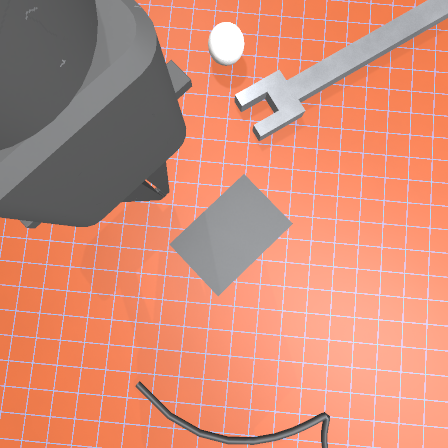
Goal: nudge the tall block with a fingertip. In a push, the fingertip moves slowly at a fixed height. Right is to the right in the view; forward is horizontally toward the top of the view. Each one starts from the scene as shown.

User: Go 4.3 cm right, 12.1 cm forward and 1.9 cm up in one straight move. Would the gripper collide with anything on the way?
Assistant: No

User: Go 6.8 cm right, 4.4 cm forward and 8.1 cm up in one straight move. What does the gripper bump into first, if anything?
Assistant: Nothing

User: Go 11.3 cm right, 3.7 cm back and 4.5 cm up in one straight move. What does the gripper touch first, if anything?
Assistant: The tall block
